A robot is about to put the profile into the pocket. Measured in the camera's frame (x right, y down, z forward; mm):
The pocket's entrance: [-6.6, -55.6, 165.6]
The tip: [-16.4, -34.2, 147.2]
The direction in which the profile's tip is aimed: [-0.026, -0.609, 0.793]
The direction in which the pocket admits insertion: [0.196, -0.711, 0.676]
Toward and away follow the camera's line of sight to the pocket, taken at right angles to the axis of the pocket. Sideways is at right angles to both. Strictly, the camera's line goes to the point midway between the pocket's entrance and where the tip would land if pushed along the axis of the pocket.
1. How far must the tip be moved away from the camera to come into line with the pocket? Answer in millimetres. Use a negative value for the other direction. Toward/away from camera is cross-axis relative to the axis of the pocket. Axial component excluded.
-3.0

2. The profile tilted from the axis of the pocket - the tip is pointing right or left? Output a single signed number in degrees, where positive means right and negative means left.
-8

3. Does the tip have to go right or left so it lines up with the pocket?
Right

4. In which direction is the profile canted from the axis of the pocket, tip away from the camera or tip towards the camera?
Away
